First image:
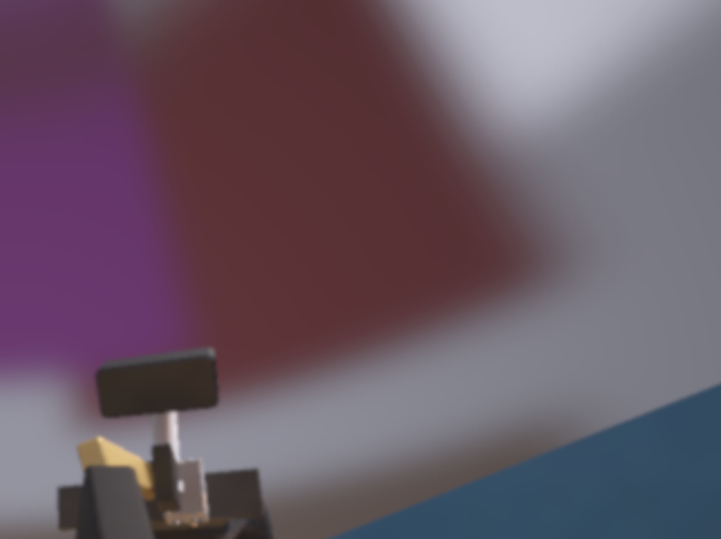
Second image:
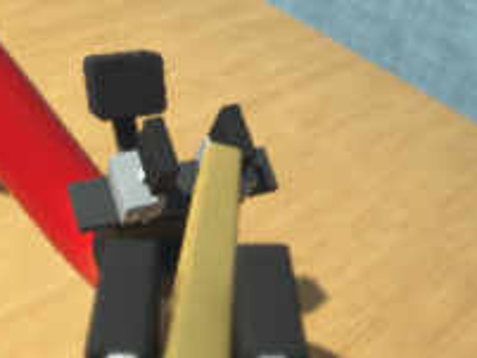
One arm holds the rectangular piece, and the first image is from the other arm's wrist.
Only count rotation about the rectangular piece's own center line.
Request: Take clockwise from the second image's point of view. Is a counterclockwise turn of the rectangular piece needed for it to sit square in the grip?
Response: Yes
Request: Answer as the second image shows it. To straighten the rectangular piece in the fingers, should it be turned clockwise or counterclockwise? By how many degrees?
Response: 12° counterclockwise
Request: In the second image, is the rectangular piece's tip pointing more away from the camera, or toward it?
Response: Away
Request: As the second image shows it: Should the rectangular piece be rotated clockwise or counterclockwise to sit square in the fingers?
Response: Counterclockwise
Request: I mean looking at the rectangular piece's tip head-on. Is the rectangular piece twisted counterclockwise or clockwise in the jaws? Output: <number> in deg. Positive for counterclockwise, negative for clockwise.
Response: 12
